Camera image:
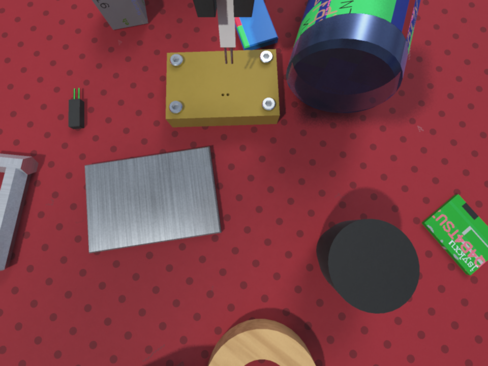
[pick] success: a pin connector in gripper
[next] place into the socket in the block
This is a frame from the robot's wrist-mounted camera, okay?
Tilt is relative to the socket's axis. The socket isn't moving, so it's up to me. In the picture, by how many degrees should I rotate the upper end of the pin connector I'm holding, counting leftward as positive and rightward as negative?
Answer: 3°
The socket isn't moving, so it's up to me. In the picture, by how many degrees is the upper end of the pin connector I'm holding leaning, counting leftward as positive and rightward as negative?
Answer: -3°
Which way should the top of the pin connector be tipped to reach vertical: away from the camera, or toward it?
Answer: toward
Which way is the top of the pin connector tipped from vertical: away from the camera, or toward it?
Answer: away
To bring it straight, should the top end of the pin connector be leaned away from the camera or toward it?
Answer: Lean it 22 degrees toward the camera.
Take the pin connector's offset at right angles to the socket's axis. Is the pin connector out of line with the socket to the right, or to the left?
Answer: right
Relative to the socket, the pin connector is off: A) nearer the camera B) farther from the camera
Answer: B
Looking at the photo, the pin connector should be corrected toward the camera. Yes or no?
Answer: Yes
